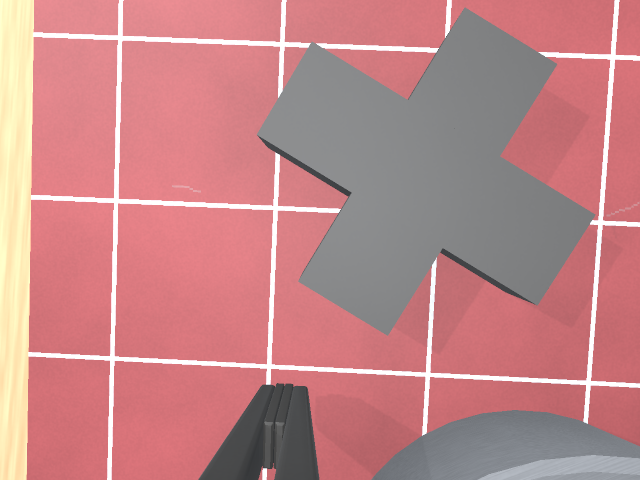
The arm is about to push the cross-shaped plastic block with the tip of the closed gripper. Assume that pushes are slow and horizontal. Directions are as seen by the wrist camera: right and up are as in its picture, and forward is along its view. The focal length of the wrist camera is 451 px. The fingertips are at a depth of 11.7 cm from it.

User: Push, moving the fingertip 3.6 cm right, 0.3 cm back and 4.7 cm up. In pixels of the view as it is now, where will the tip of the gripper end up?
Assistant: (427, 221)

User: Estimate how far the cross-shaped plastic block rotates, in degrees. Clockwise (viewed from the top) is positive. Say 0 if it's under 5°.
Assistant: -17
